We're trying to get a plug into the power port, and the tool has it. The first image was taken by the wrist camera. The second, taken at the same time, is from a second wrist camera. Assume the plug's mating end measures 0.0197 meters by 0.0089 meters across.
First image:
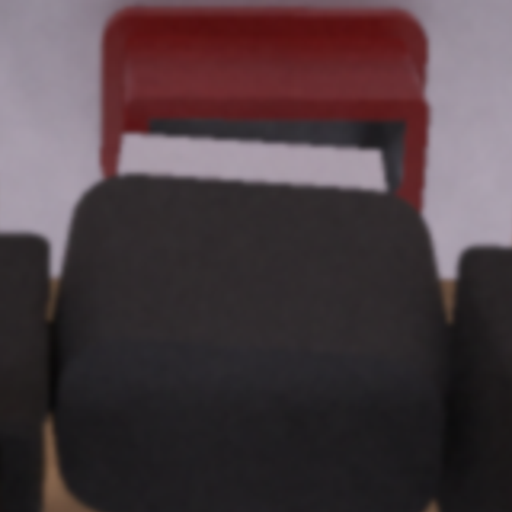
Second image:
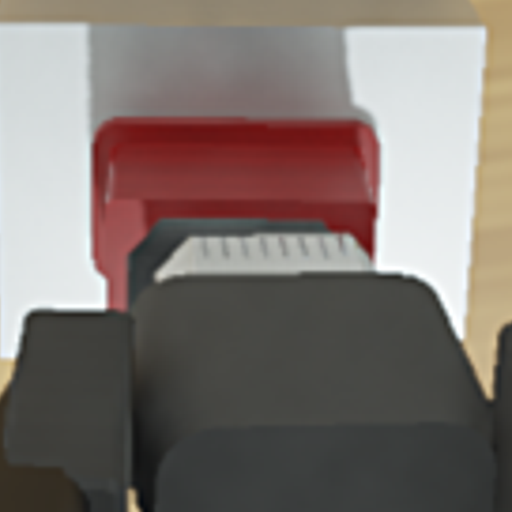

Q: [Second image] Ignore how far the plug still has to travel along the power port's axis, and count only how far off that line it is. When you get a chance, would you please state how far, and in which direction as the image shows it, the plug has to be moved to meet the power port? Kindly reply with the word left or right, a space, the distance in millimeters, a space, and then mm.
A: left 2.4 mm
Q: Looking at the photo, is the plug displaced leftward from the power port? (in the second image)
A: No
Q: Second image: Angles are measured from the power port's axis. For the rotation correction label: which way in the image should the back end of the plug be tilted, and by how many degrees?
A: Left, 4.5°
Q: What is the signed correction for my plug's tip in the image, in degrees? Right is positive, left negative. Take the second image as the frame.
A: 4.5°
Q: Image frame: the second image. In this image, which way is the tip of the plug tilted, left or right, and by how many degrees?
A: Left, 4.5 degrees
